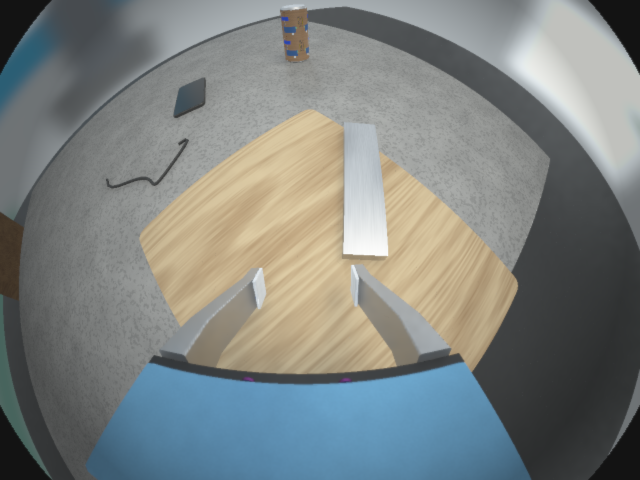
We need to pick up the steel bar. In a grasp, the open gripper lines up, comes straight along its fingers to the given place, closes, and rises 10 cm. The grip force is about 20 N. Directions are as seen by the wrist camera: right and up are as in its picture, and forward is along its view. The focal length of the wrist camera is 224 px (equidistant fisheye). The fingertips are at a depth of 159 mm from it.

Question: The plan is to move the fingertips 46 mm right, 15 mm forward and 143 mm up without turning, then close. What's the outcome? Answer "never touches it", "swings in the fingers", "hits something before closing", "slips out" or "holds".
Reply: never touches it

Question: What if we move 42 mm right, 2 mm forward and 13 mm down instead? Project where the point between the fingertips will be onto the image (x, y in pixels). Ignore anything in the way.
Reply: [363, 295]

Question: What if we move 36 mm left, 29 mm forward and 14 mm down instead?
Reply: [268, 289]
